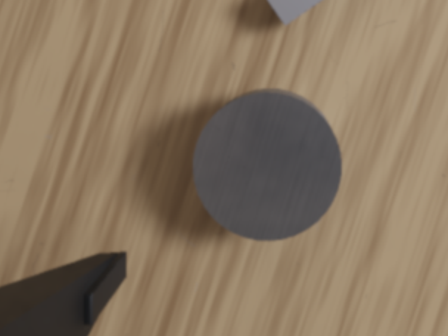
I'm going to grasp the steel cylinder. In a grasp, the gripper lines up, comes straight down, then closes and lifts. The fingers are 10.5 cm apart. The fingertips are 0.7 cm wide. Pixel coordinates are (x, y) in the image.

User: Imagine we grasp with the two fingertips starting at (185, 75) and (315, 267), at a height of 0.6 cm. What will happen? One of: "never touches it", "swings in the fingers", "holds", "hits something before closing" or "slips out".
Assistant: holds
